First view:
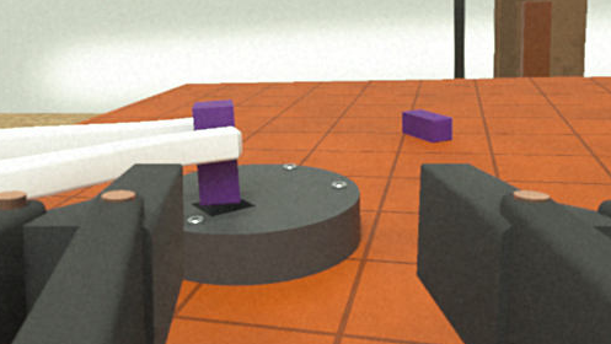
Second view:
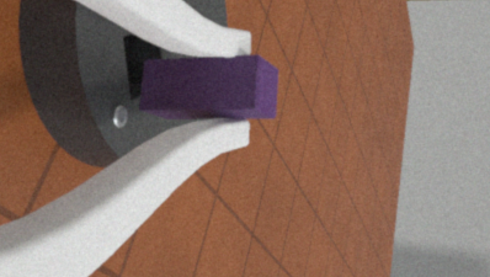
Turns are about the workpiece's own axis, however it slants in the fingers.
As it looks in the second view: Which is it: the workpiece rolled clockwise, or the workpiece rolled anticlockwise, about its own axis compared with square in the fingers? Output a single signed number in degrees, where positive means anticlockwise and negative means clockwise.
-14
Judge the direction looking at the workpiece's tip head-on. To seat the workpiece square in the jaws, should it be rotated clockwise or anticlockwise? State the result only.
clockwise
